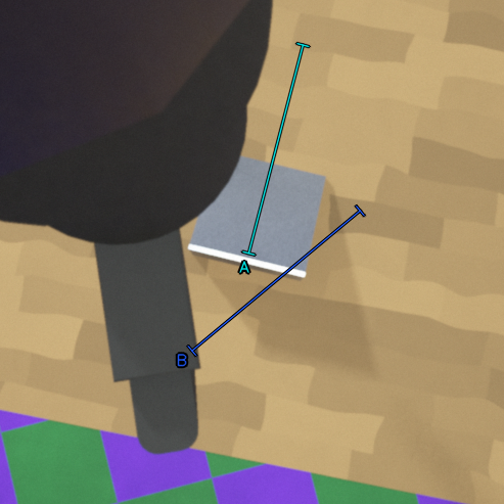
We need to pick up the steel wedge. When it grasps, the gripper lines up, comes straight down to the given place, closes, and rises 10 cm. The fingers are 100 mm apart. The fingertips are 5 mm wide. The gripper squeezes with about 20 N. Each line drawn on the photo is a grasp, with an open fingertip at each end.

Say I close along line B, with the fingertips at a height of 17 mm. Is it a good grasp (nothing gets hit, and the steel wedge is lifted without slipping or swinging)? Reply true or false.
false
